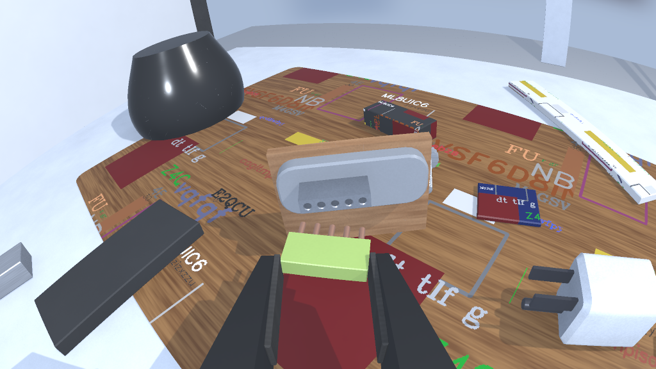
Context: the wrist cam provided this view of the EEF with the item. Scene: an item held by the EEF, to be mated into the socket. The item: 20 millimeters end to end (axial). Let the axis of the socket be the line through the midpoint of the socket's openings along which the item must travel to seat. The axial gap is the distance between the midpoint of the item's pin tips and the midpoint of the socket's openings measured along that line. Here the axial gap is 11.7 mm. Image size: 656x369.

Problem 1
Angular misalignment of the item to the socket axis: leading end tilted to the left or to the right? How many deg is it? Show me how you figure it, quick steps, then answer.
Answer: Leading end at (332, 226)
20 mm back along its center line: (323, 272)
If it were straight, that would be at (334, 271)
The difference has a component of 11.0 px to the left
At about 3.34 px/mm, that's 11.0 / 3.34 = 3.3 mm
Its back end leans asin(3.3 / 20) = 9° that way, so its leading end points to the right
=> 9 degrees right
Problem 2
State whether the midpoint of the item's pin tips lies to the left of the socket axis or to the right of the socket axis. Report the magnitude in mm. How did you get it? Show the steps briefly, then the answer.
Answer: Leading end at (332, 226), socket at (335, 203)
Gap along the axis ≈ 11.7 mm
Pushed straight in, it lands at (331, 204)
Its miss has a component of 3.4 px to the left
Scale that way ≈ 2.73 px/mm
Offset = 3.4 / 2.73 = 1.2 mm
=> 1.2 mm left
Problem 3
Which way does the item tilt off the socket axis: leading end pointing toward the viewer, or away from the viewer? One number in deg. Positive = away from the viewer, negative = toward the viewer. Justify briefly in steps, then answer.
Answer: Leading end at (332, 226)
20 mm back along its center line: (323, 272)
If it were straight, that would be at (334, 271)
The difference has a component of 0.5 px away from the viewer
At about 2.1 px/mm, that's 0.5 / 2.1 = 0.2 mm
Its back end leans asin(0.2 / 20) = 1° that way, so its leading end points toward the viewer
=> -1
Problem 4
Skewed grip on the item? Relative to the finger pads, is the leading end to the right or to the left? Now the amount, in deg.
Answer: 9 degrees right
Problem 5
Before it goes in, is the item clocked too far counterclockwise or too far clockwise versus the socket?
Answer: clockwise
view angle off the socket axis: 39 degrees
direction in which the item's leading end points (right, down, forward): [0.15, -0.60, 0.79]
